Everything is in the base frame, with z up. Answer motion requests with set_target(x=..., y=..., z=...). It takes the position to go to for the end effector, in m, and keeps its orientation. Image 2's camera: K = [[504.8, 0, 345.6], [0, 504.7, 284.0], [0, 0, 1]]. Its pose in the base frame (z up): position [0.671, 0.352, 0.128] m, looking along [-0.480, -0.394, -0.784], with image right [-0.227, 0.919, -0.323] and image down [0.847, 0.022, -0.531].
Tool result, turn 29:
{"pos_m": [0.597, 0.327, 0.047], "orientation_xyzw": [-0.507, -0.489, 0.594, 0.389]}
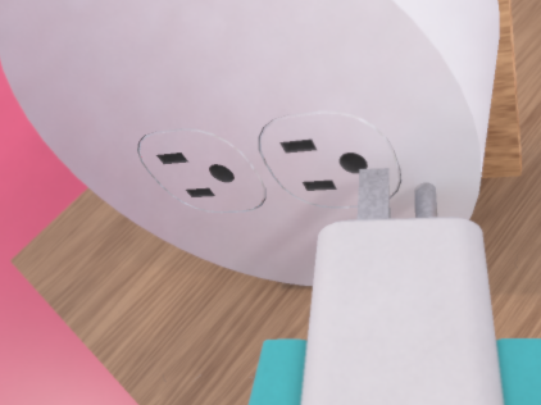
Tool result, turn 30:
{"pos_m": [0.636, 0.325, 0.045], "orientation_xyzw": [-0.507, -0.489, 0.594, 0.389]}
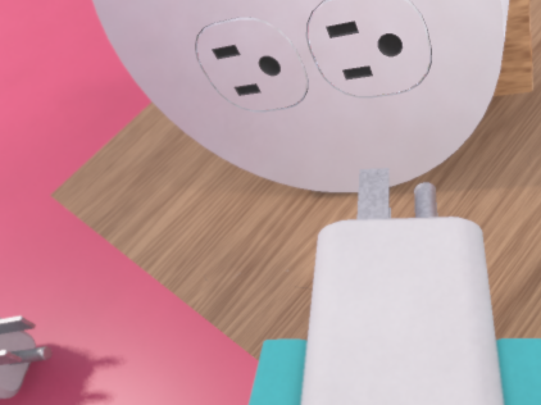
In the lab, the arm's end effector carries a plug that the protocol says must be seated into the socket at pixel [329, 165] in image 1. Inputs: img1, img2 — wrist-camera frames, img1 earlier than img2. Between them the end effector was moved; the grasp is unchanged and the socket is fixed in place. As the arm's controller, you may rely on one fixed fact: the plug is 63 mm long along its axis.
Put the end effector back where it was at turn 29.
set_target(x=0.597, y=0.327, z=0.047)

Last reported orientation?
[-0.507, -0.489, 0.594, 0.389]
